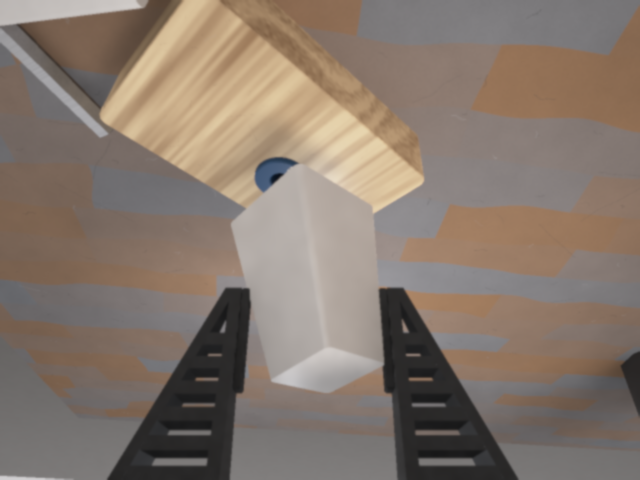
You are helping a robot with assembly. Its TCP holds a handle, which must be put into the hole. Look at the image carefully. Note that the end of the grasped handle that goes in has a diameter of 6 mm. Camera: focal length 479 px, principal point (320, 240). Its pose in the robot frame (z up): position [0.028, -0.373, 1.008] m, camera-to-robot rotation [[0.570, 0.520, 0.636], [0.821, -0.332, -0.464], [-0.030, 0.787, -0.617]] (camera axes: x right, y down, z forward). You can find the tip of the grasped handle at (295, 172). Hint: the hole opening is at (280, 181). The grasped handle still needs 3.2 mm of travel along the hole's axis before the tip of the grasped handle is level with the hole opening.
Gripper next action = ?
Swing the handle's back end 10.0° left, pivoting on its leading end. Shift the handle 4.5 mm left and 8.0 mm to the far side. Then slide it straight in.

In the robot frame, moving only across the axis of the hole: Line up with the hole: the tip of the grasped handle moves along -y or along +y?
-y

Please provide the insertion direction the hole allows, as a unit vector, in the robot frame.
[0.00, 0.00, -1.00]

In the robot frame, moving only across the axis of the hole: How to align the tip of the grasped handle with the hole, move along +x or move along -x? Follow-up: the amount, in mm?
+x, 3.0 mm

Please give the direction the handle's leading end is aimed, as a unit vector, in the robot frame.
[-0.10, -0.14, -0.98]

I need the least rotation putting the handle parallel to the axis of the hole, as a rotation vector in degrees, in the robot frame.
[8, -6, 0]

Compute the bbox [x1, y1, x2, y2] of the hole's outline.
[270, 174, 290, 188]

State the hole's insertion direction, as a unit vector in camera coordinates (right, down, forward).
[0.03, -0.79, 0.62]

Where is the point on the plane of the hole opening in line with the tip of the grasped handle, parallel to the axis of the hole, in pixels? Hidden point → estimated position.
(296, 165)

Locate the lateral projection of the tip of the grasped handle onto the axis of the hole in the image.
(279, 188)

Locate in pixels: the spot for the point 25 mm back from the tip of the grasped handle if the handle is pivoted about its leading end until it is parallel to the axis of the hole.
(290, 233)
